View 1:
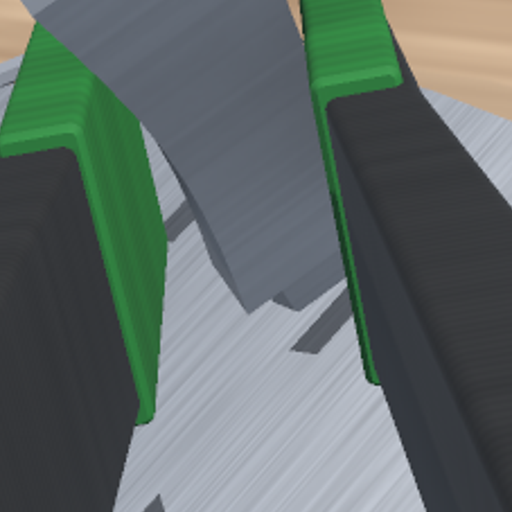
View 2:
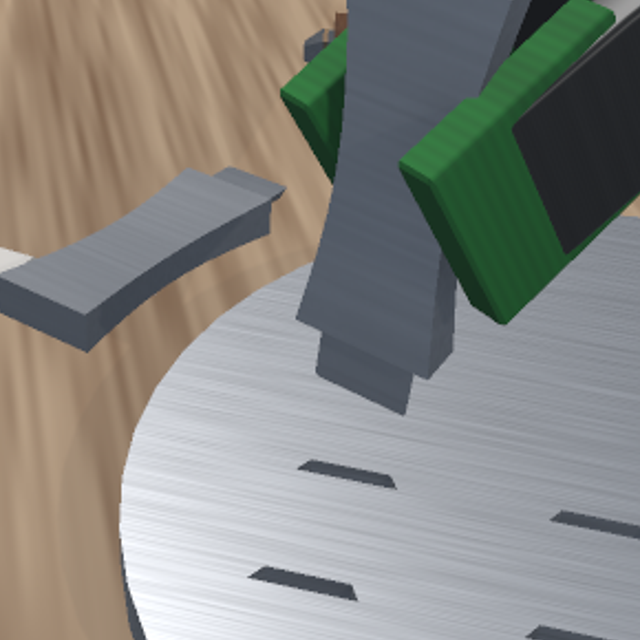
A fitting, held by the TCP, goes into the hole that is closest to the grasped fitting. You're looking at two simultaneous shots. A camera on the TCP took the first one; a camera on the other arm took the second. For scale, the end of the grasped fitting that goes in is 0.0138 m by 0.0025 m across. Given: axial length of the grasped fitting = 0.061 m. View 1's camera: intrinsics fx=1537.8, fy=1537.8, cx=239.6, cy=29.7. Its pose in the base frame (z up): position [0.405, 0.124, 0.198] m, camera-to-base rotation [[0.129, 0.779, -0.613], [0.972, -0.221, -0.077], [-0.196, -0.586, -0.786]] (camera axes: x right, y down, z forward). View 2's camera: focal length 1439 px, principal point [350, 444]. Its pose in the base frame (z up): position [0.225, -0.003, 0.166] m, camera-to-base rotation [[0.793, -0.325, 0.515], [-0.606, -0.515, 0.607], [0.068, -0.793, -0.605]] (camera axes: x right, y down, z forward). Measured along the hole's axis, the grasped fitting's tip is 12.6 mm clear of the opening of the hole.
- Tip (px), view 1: [334, 273]
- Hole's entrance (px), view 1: [340, 310]
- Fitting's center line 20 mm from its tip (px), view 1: [278, 180]
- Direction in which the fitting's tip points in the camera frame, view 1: [0.31, 0.56, 0.77]
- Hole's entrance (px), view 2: [348, 473]
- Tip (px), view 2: [363, 391]
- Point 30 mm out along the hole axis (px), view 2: [364, 285]
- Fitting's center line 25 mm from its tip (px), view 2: [392, 236]
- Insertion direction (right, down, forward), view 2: [-0.07, 0.79, 0.61]
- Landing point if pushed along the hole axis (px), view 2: [357, 465]
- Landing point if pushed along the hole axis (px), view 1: [351, 326]

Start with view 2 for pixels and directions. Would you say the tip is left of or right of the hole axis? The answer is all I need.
Right

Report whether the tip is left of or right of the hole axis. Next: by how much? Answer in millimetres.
Right, 1.1 mm

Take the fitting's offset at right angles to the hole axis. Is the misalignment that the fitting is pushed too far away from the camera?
Yes

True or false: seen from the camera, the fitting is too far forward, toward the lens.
False

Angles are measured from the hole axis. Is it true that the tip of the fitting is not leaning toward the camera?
Yes

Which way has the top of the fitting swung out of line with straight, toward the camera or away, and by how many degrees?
Toward the camera, 5°

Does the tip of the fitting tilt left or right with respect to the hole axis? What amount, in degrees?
Left, 4°

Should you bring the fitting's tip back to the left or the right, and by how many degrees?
The right, 4°

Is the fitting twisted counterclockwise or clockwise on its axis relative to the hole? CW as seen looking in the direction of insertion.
Clockwise

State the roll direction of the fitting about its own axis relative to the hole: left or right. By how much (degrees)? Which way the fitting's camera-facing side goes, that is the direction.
Left, 15°

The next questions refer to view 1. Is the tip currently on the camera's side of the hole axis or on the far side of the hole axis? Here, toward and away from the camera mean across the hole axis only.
Camera's side

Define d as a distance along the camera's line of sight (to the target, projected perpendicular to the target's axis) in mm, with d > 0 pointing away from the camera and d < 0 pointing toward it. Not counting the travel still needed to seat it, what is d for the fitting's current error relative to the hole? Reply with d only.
-2.2
